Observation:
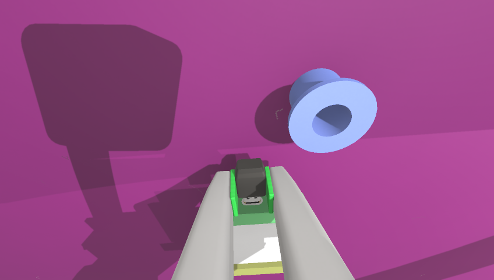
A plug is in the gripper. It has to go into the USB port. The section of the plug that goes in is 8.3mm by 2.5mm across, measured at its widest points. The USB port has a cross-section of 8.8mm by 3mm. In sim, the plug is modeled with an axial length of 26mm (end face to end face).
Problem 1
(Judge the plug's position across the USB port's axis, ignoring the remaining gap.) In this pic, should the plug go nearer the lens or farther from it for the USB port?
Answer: Farther
